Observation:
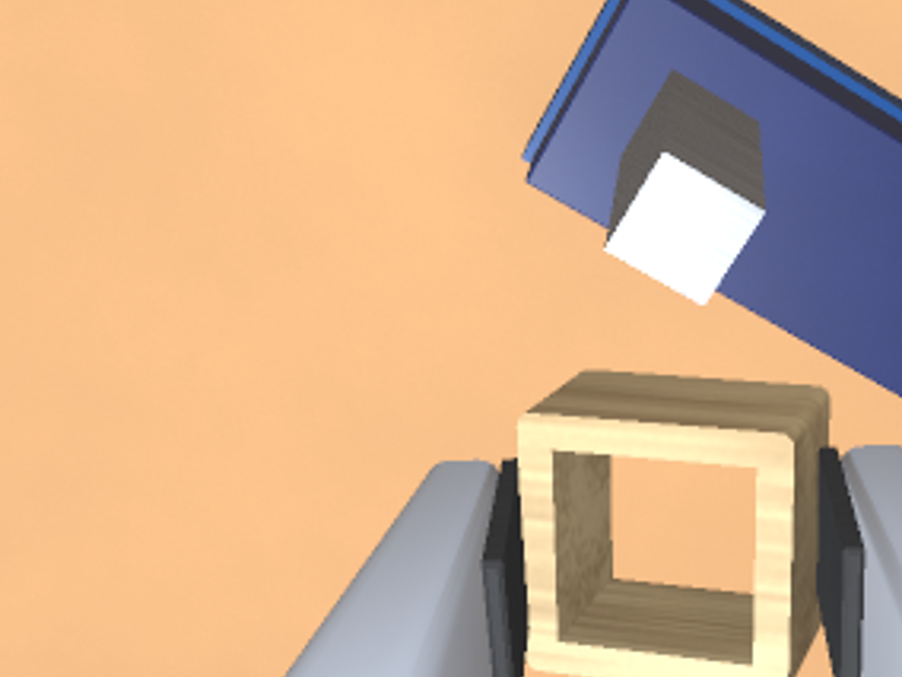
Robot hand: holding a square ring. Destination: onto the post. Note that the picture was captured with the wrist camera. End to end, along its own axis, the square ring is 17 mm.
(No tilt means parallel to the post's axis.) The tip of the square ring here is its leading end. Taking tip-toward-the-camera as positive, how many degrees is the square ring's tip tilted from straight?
-10 degrees
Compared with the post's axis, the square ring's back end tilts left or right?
Left
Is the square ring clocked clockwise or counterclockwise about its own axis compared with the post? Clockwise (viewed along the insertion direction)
Counterclockwise
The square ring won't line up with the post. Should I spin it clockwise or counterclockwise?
Spin it 33° clockwise.
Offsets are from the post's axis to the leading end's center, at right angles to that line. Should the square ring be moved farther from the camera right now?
Yes
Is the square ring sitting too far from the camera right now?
No
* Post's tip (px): (684, 231)
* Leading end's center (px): (701, 500)
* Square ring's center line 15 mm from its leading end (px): (658, 552)
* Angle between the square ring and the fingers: 19 deg
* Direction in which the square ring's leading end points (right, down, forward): [0.29, -0.34, 0.89]
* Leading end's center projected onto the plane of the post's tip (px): (707, 202)
